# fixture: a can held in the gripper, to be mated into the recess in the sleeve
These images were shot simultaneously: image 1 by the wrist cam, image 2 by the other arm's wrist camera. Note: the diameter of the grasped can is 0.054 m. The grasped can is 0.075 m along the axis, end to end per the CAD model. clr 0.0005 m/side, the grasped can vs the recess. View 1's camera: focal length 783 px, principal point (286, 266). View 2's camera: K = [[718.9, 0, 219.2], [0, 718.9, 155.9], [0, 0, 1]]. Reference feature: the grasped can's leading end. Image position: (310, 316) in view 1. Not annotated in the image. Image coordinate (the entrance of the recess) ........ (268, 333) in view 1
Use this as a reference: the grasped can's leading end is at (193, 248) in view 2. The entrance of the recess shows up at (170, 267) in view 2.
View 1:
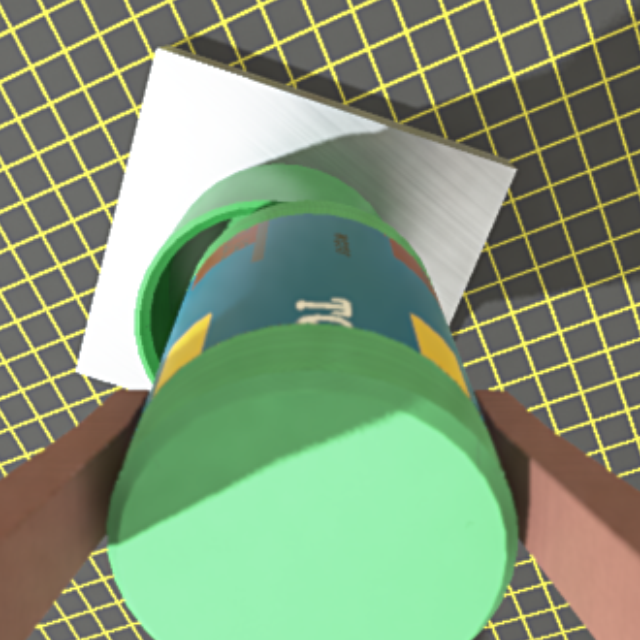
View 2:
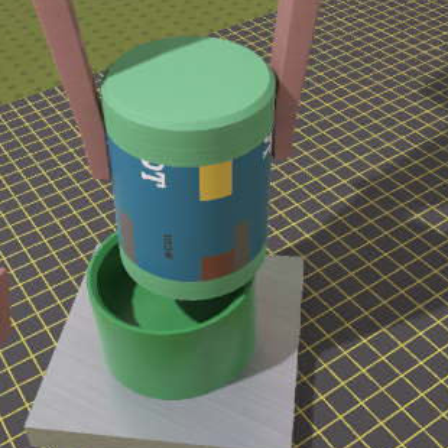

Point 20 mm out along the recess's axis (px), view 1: (259, 375)
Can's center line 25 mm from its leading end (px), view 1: (310, 372)
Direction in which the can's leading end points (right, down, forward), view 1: [0.03, -0.37, 0.93]
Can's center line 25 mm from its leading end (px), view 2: (192, 197)
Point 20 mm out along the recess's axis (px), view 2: (165, 226)
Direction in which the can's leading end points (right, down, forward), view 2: [0.00, 0.79, 0.61]
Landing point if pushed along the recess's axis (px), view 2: (194, 253)
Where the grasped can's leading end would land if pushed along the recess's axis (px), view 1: (310, 311)
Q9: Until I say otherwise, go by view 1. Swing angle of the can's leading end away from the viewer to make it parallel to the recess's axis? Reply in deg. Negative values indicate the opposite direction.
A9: 1
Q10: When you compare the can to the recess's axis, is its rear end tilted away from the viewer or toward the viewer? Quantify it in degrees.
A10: 1 degree away
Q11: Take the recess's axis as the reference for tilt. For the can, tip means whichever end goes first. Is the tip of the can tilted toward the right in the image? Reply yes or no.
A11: no
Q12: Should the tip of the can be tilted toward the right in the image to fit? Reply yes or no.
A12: yes
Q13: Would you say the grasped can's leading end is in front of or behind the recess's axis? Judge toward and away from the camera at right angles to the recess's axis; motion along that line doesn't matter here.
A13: In front
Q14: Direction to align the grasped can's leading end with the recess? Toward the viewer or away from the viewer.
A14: Away
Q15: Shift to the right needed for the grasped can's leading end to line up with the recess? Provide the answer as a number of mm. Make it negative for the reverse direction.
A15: -8.5
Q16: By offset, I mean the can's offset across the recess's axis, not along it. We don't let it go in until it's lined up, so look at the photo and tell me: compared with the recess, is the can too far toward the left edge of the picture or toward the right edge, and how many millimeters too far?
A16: Toward the right edge, 8.5 mm
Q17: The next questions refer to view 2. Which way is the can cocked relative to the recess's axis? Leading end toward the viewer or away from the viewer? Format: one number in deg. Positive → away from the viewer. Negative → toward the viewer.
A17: 2
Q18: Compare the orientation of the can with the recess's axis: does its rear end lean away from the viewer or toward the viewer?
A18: Toward
